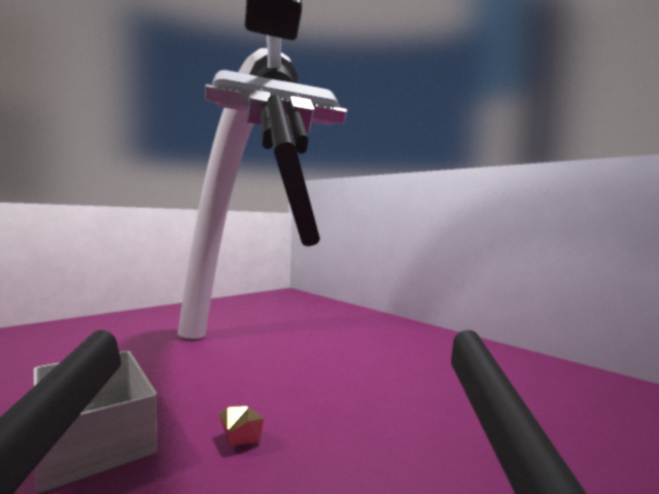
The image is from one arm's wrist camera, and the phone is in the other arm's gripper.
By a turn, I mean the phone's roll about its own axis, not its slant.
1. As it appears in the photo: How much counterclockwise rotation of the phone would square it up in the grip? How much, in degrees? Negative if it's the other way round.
-24
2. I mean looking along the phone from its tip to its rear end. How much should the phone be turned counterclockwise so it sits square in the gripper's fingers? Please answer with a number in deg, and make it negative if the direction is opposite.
-24
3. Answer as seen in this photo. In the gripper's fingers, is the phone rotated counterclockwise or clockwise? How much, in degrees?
counterclockwise, 24 deg
